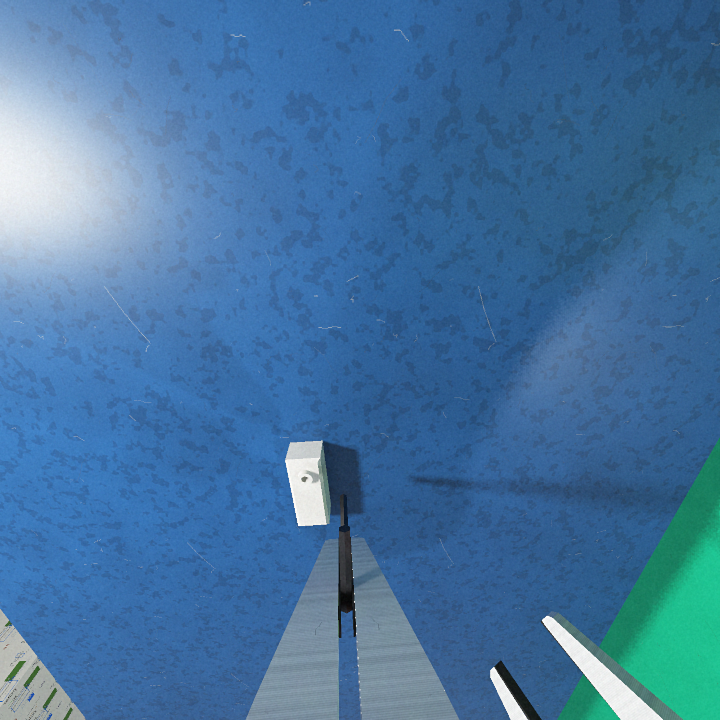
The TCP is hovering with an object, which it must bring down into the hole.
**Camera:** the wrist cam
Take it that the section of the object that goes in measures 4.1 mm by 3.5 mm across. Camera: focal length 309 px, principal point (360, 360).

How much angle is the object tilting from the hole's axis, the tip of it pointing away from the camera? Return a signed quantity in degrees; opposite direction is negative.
21
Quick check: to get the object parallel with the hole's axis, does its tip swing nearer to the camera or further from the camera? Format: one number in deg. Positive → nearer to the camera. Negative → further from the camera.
21
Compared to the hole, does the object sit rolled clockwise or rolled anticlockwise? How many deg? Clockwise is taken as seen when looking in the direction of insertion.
Hard to tell from this view: somewhere between 10 degrees clockwise and 33 degrees anticlockwise. A closer look or another angle would help.
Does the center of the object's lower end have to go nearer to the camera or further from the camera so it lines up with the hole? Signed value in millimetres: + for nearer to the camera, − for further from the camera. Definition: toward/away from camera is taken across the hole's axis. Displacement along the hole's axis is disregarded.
1.1
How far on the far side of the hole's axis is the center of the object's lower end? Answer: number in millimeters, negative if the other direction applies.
1.1
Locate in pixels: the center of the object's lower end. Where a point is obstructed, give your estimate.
(343, 497)
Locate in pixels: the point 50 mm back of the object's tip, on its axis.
(345, 560)
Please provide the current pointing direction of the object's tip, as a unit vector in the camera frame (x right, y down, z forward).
[-0.07, -0.04, 1.00]
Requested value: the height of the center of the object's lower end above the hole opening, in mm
9.3 mm
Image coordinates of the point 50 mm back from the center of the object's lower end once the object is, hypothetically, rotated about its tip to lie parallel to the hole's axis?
(340, 598)
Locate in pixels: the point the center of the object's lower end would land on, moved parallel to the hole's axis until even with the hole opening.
(343, 484)
